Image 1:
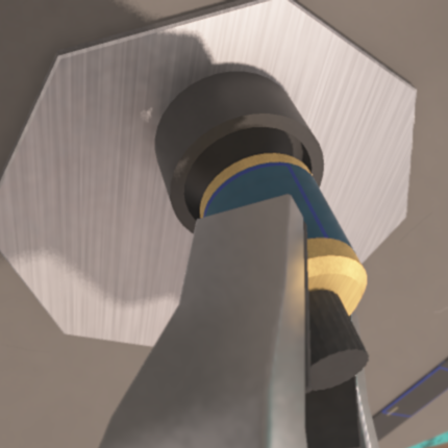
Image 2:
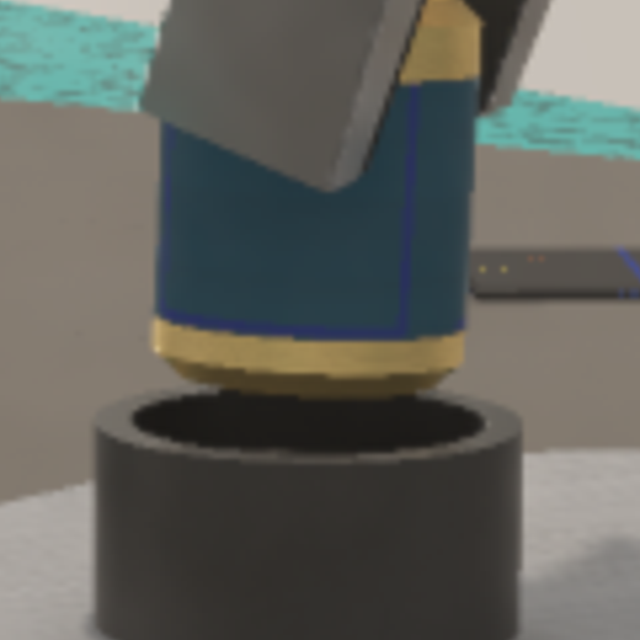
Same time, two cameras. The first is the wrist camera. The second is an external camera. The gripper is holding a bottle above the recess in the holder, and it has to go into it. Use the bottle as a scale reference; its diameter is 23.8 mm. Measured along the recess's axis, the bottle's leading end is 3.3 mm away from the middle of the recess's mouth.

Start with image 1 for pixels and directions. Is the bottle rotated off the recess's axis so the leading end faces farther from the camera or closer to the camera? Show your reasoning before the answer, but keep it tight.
If it were straight, the bottle would be seen about 43° from end-on
It's seen about 46° from end-on
Its rear end leans 46 - 43 = 3° farther from the camera, so its leading end points closer to the camera
Final answer: closer

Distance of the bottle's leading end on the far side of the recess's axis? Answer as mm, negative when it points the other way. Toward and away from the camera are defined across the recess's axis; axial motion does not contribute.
0.0
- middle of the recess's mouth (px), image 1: [249, 185]
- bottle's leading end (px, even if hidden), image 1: [255, 194]
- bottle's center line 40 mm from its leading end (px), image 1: [330, 359]
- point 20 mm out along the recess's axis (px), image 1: [281, 251]
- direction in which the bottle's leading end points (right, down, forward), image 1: [-0.34, -0.76, 0.56]
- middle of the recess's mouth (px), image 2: [307, 420]
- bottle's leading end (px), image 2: [306, 378]
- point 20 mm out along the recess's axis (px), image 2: [309, 164]
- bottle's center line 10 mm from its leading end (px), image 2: [312, 249]
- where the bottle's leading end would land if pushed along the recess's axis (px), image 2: [305, 420]
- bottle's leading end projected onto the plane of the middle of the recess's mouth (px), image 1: [250, 184]

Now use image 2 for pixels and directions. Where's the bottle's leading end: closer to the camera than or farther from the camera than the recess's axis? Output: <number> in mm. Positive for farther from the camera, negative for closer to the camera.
0.0
